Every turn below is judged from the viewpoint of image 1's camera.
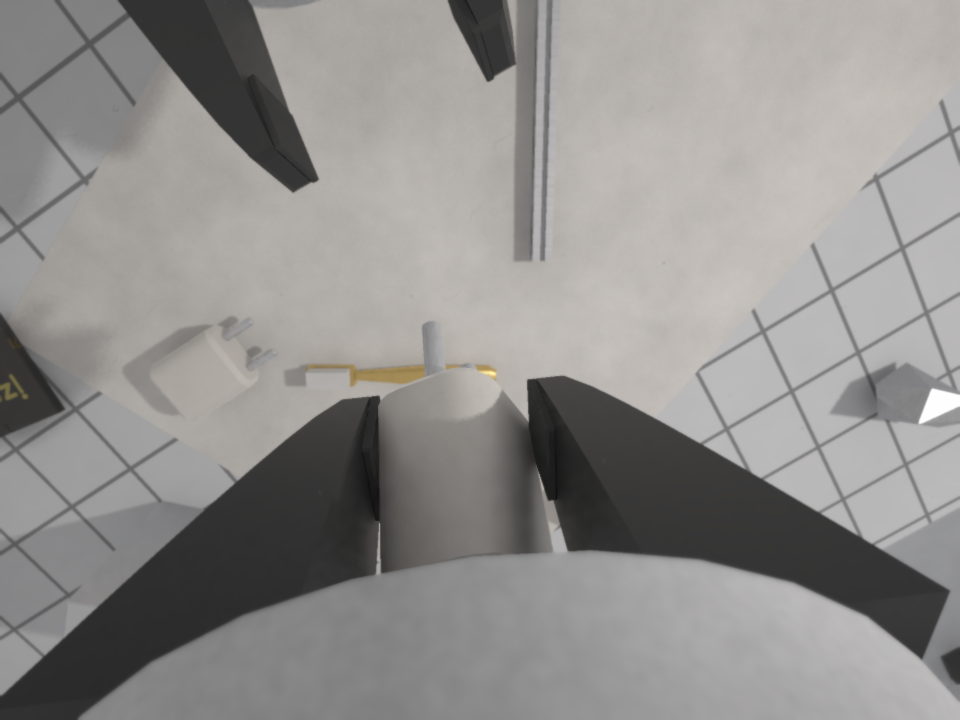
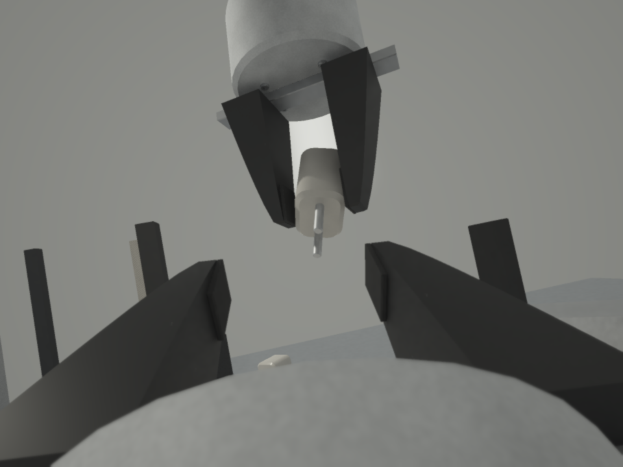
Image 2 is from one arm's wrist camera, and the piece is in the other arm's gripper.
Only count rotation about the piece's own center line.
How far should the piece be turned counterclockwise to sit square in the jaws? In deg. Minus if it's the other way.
-22.7
